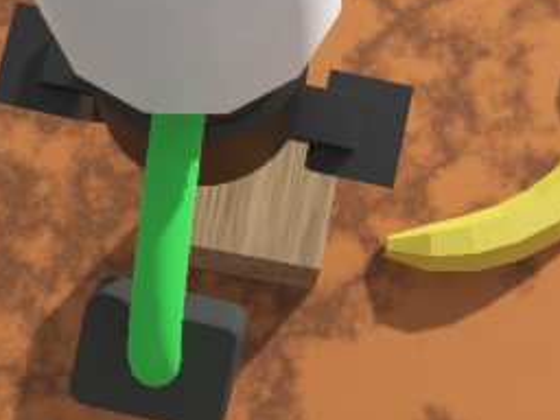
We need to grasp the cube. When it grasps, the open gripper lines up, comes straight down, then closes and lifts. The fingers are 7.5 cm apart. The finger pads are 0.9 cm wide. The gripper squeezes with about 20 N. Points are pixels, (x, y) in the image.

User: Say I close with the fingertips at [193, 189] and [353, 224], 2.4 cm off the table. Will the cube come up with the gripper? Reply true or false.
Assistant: true
